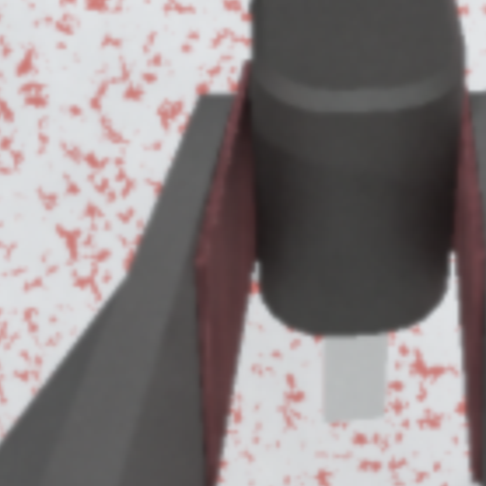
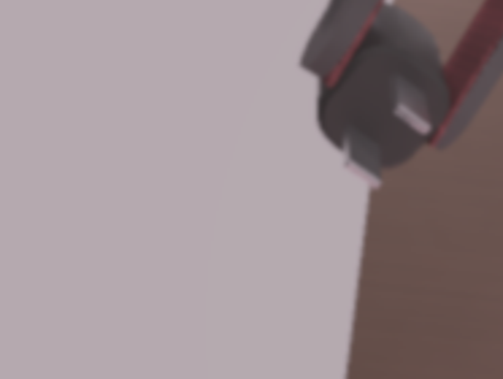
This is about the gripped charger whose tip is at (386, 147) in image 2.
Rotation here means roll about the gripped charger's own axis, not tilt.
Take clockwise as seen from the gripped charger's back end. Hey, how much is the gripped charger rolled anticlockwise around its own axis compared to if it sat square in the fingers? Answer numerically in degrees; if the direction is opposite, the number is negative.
5

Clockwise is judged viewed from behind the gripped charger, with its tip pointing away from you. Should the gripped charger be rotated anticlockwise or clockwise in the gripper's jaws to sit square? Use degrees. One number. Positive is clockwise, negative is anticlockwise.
5

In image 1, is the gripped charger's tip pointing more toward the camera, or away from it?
away
